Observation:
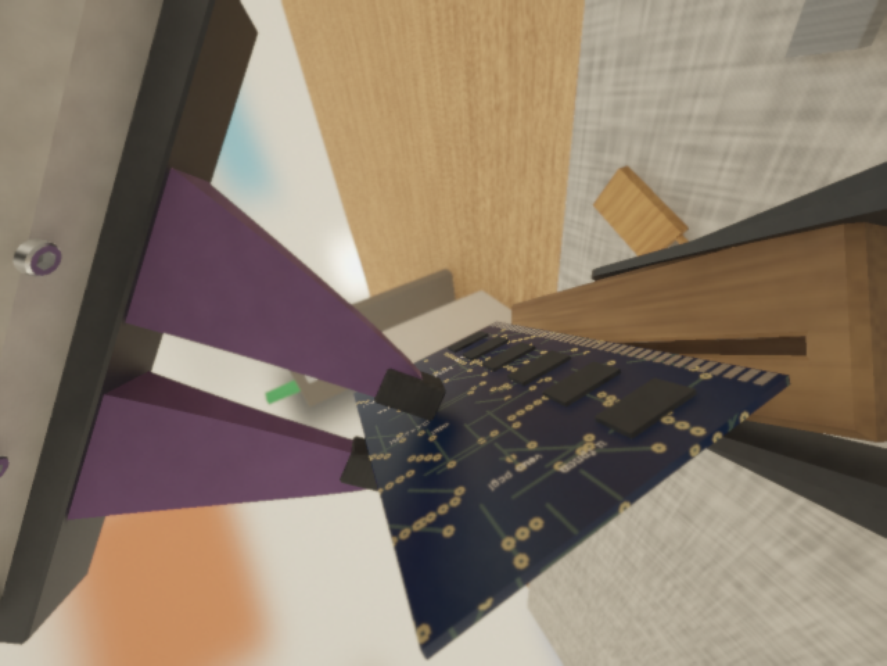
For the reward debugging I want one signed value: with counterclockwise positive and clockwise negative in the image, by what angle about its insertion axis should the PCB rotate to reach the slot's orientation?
11°

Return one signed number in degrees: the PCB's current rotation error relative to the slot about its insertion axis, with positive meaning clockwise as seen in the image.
11

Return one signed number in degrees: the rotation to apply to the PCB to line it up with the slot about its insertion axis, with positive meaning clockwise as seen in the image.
-11

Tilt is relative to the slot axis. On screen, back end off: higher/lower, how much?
Lower, 27°

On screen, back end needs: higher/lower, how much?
Higher, 27°

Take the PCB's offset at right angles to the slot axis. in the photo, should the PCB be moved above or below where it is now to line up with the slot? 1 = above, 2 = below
2

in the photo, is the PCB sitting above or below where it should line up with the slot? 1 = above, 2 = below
1

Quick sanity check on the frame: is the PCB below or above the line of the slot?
Above

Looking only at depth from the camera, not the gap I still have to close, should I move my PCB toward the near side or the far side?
Toward the far side.

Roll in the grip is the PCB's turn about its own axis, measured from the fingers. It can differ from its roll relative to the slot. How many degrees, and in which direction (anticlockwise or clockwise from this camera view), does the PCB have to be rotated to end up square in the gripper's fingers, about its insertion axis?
14°, clockwise
